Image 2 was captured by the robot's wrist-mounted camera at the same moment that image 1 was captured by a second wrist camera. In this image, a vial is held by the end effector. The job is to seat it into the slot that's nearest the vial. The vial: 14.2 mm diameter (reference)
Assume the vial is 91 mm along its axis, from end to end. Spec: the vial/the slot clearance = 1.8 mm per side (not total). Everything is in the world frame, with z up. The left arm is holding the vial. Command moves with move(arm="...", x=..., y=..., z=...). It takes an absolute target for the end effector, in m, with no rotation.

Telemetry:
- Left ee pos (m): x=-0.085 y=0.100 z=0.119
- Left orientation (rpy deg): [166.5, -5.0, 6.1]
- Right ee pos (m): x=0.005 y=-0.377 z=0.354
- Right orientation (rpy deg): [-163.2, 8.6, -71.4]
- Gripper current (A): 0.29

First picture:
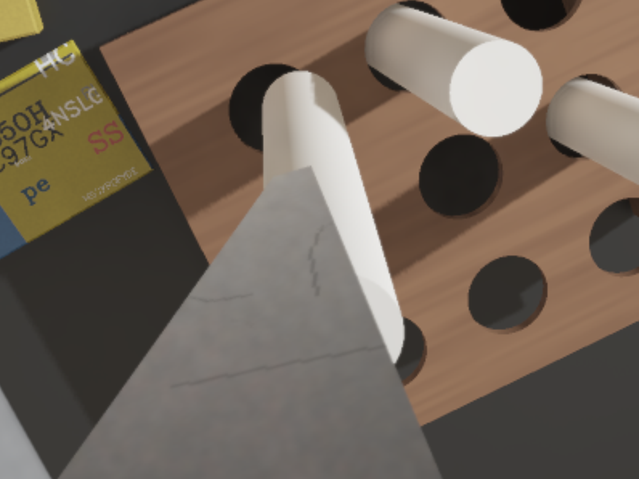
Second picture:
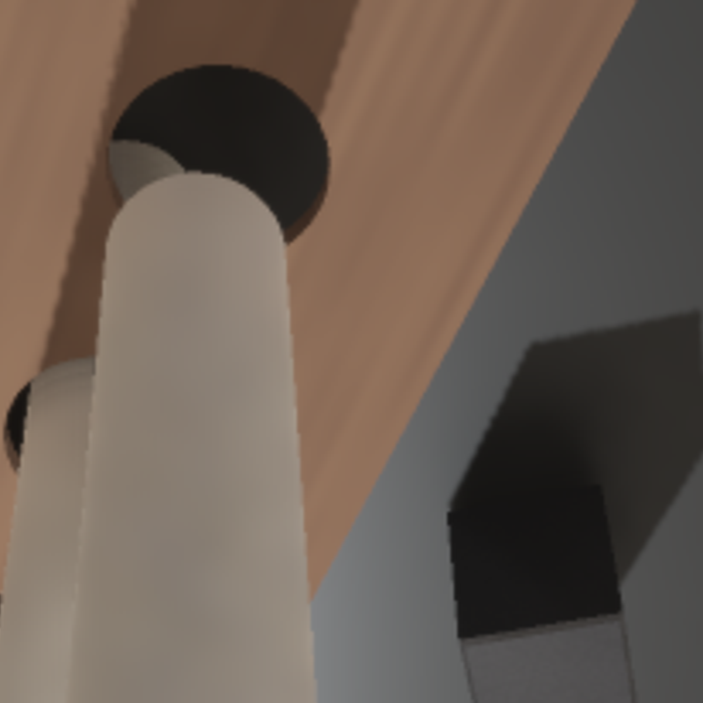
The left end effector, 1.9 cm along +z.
move(arm="left", x=-0.085, y=0.100, z=0.138)
